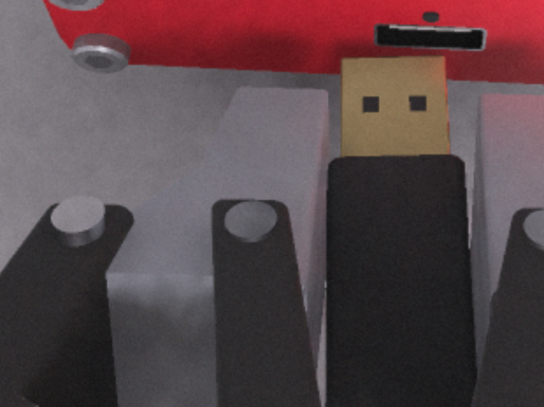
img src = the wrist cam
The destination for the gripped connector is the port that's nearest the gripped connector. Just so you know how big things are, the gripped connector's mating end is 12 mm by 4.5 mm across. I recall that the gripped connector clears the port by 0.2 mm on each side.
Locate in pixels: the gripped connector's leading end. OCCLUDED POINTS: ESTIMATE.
[393, 62]
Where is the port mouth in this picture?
[429, 37]
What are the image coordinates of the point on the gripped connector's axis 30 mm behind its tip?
[400, 345]
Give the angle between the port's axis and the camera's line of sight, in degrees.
63°
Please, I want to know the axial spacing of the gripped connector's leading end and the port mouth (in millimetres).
3.2 mm
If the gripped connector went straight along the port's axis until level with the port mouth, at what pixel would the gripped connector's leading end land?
[394, 37]
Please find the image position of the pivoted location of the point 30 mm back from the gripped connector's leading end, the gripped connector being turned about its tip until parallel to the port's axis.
[378, 339]
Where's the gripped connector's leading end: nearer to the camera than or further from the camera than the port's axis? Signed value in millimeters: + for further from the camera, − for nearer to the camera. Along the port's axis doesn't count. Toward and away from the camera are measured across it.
0.6
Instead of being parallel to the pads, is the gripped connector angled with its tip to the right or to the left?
Left
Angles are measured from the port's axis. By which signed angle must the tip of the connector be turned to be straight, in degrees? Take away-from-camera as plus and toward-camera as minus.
+5°
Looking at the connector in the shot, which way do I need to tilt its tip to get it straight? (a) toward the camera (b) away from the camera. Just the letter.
b
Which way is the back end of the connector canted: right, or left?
It's canted right.
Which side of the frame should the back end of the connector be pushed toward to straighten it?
Left
